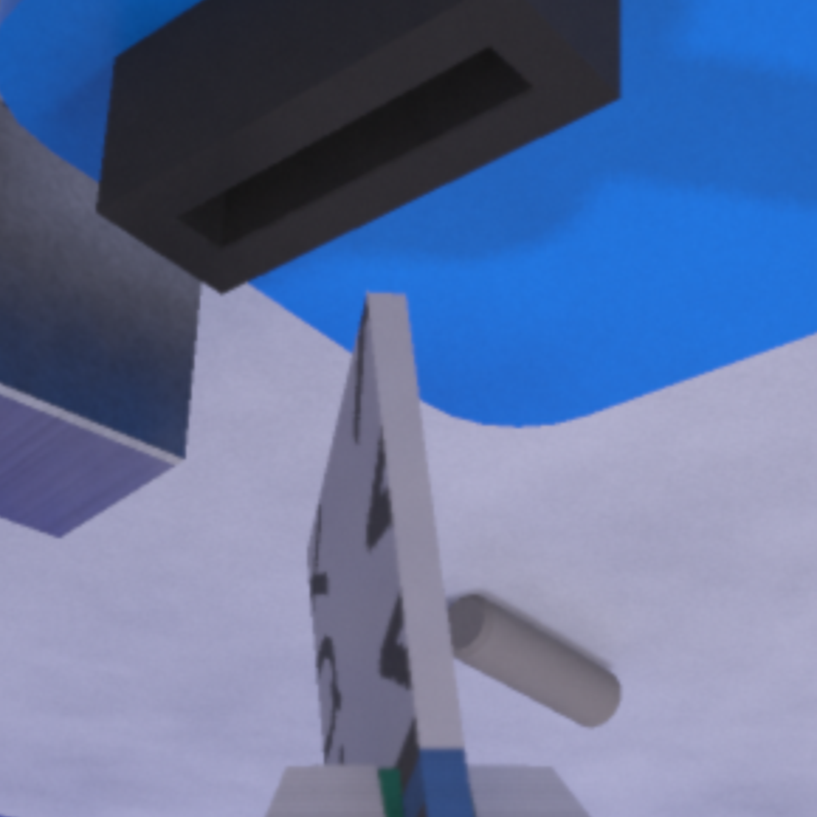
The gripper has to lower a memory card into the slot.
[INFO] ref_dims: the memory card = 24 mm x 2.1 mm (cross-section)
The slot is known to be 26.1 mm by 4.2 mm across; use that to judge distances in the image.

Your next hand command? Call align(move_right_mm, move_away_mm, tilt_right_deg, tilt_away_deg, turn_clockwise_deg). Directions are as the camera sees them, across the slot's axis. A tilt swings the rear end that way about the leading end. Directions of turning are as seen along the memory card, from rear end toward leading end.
align(-1.4, -1.0, -7, 9, 40)
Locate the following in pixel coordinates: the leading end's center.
[350, 434]
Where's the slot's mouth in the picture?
[343, 158]
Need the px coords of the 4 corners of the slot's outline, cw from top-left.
[175, 219], [490, 48], [533, 89], [221, 250]
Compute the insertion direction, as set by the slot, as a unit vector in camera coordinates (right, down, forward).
[0.04, -0.94, 0.34]
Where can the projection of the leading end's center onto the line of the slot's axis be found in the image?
[326, 424]
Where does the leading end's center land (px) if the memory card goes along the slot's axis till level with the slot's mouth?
[365, 170]
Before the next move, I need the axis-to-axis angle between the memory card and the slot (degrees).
11.7
